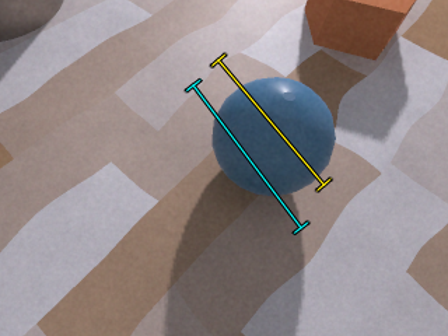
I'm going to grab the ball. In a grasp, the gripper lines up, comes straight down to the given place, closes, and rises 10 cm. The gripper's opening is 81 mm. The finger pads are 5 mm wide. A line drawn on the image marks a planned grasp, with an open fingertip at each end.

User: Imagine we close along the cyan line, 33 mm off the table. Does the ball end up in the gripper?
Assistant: No
